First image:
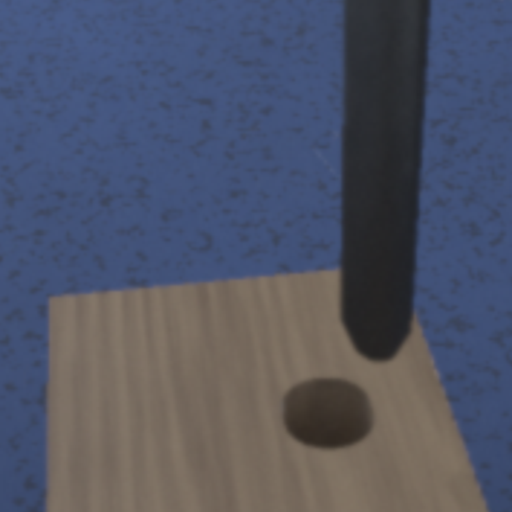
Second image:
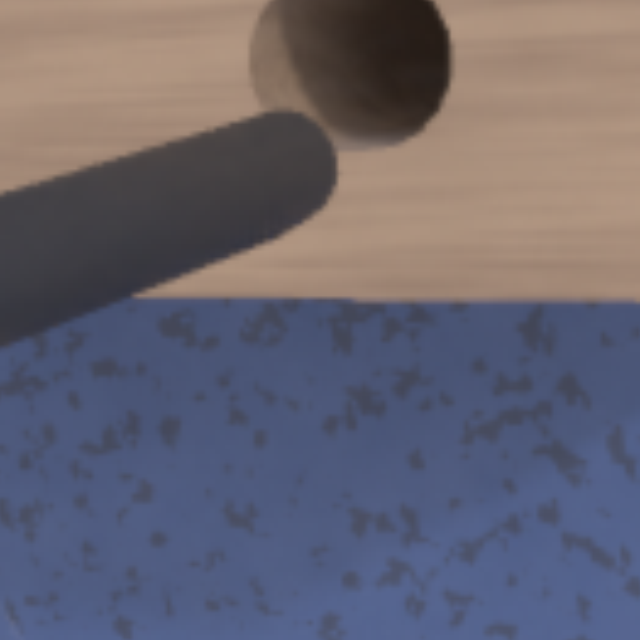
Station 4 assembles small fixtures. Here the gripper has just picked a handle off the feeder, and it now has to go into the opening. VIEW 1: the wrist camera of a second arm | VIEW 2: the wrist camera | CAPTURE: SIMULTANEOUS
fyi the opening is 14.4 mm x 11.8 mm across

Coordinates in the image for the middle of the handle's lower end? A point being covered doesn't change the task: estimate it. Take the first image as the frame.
[375, 349]
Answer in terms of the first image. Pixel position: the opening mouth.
[327, 412]
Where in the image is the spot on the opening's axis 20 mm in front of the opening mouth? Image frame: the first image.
[327, 281]
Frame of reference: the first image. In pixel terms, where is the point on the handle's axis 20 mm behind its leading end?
[380, 203]
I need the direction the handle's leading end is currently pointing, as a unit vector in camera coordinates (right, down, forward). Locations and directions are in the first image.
[0.01, 0.76, 0.65]
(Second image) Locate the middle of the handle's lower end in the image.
[292, 169]
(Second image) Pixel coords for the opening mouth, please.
[348, 60]
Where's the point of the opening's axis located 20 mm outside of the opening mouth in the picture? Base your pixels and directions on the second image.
[212, 92]
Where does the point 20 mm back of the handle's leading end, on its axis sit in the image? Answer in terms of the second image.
[159, 215]
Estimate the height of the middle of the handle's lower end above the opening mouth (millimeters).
9
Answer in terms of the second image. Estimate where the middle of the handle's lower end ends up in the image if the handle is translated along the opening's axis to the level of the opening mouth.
[351, 151]
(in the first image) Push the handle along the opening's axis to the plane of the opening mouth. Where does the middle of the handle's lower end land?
[373, 407]
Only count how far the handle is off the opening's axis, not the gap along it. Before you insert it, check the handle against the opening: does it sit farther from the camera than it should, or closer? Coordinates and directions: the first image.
Farther
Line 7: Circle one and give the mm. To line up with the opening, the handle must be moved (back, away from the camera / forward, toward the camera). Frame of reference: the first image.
Forward, toward the camera, 1 mm
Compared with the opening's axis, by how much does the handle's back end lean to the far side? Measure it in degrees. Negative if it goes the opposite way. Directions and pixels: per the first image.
+2.6
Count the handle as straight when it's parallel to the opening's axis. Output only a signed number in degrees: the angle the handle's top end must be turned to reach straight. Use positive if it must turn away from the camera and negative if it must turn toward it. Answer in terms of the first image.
-2.6
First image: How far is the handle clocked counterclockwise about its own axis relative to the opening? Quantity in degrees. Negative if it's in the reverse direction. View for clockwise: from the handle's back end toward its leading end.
+29.8
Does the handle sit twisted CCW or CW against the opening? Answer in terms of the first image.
It sits twisted 29.8° CCW.
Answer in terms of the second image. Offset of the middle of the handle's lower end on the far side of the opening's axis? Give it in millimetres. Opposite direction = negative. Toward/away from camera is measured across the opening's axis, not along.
+1
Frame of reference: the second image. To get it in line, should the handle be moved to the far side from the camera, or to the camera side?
To the camera side, 1 mm.
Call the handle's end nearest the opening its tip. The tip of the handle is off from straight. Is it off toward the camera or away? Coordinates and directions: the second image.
away
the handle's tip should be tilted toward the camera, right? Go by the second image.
yes
